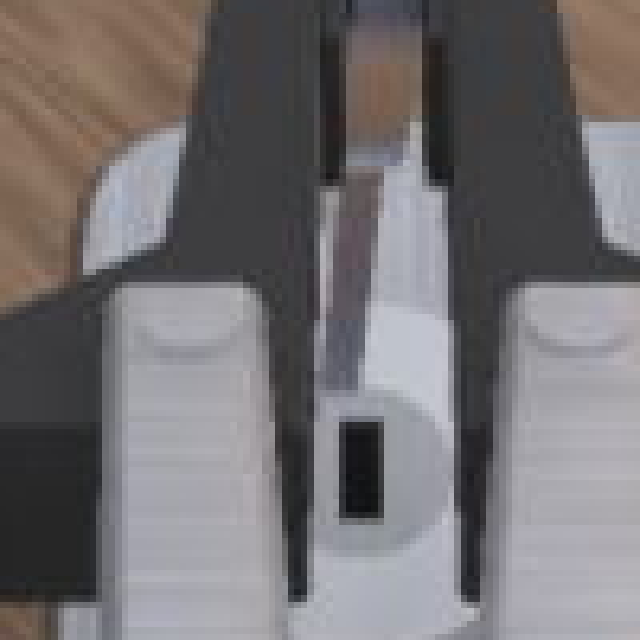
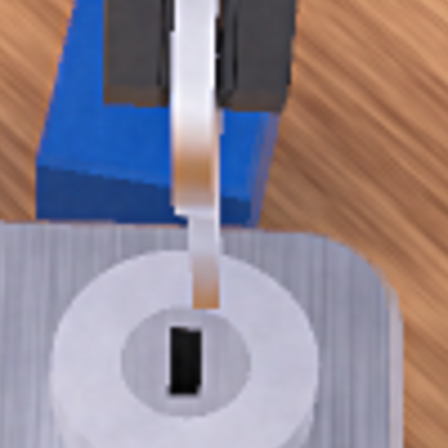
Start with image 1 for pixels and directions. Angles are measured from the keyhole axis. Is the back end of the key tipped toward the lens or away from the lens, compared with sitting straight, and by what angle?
Away from the lens, 6°
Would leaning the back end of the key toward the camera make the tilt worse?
No
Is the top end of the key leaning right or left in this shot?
Right.
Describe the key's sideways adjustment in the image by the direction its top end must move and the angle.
Left, 3°
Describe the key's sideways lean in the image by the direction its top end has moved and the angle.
Right, 3°
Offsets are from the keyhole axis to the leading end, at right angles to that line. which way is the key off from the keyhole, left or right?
left
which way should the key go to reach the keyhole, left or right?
right
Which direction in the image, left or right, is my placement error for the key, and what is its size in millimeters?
Left, 1.8 mm
